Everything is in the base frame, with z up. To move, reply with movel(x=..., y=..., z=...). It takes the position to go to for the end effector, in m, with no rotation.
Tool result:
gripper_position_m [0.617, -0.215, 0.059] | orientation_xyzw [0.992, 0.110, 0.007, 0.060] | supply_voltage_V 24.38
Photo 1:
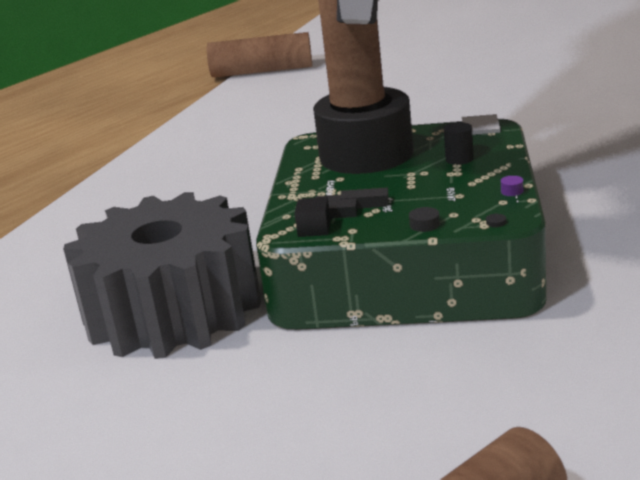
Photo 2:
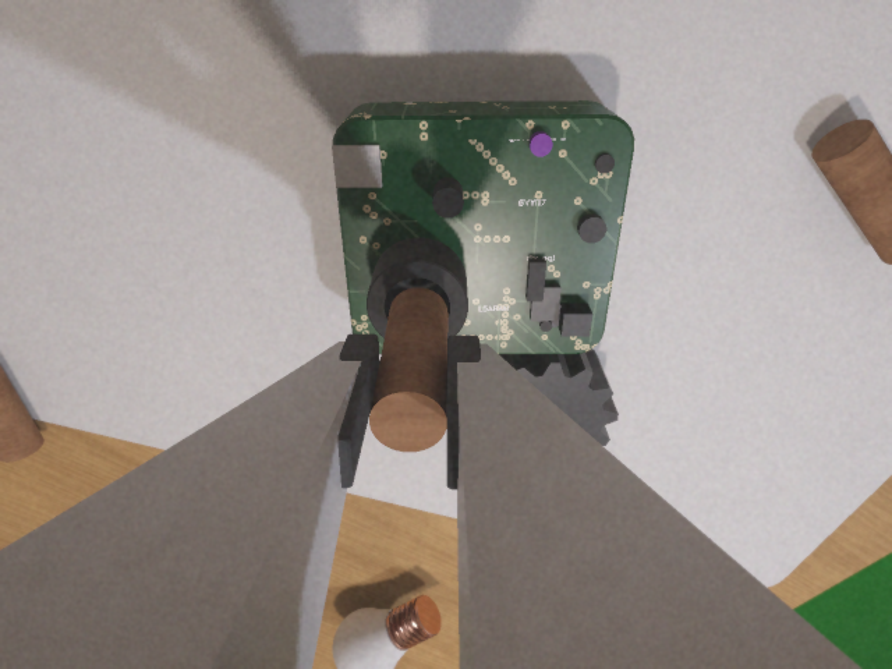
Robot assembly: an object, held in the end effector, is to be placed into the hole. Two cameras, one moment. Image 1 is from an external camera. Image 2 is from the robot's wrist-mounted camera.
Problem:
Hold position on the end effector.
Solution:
movel(x=0.617, y=-0.215, z=0.059)

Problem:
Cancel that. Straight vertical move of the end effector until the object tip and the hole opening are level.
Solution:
movel(x=0.617, y=-0.215, z=0.058)
